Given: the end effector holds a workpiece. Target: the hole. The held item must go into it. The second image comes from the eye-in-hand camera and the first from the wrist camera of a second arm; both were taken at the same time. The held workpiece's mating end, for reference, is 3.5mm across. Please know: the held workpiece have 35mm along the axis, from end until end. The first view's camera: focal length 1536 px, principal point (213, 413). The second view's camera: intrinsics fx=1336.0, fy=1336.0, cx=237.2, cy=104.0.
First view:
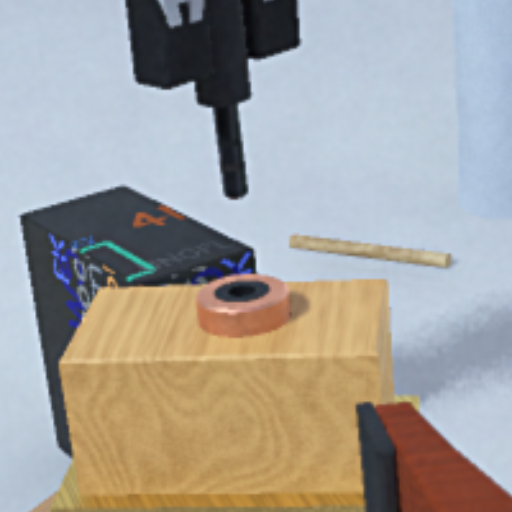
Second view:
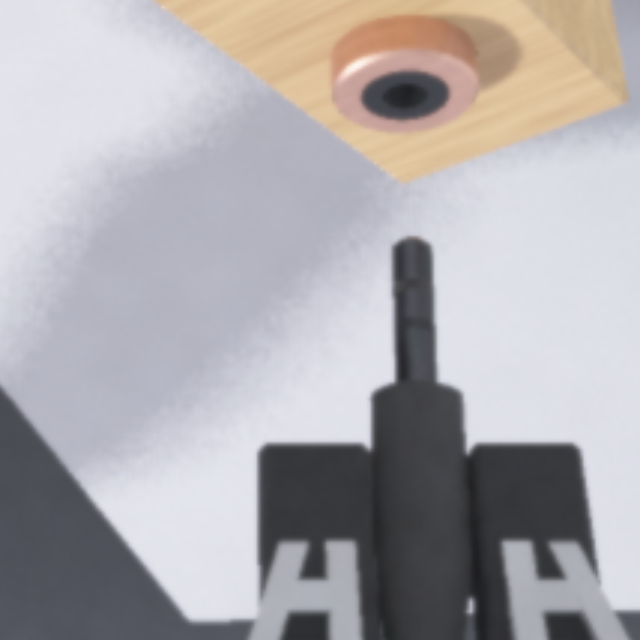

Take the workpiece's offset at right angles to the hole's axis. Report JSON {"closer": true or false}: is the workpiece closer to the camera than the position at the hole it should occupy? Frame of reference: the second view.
{"closer": false}
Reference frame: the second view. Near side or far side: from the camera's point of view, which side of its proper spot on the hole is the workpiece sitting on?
Far side
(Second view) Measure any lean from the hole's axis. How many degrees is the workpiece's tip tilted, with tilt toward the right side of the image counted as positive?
2°
